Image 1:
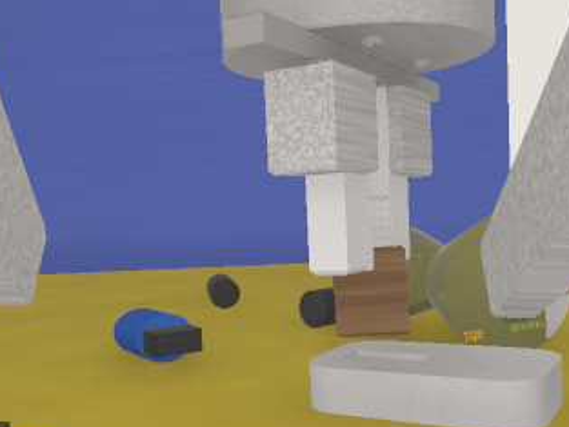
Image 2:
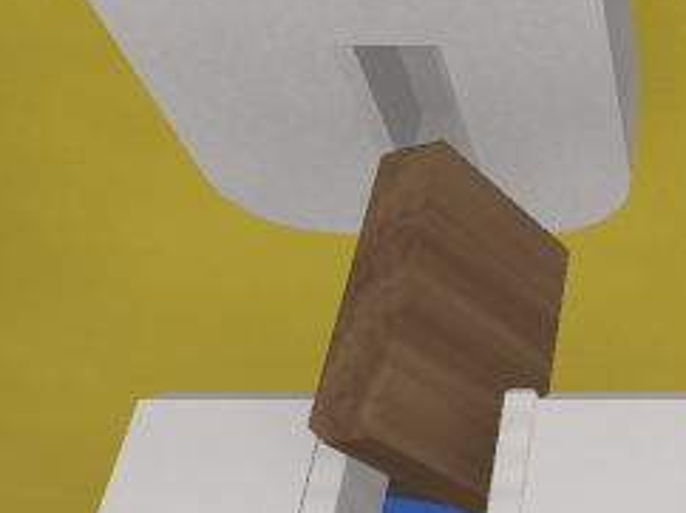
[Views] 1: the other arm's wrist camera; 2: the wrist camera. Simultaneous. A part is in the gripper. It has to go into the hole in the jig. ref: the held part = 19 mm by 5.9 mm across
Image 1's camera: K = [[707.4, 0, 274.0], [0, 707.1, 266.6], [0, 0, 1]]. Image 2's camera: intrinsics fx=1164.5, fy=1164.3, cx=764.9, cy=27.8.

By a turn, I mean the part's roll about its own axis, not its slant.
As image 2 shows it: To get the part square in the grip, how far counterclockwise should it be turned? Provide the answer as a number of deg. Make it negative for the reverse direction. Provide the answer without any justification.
-22.6
